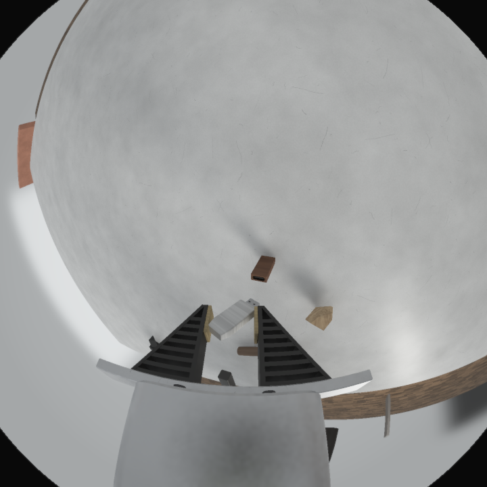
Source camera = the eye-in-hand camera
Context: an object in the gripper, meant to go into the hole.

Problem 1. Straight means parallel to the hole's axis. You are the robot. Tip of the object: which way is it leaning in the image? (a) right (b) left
a
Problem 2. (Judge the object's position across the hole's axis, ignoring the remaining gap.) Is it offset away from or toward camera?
Away
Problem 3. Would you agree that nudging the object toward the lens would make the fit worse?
No
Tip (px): x=255, y=301
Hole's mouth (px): x=258, y=278
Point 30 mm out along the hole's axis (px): x=242, y=308
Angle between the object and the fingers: 40.5 degrees
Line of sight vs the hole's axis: 41.4 degrees
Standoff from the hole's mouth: 0.018 m
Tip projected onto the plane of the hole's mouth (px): x=262, y=285
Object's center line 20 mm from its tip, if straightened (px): x=243, y=324
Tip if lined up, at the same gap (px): x=250, y=294
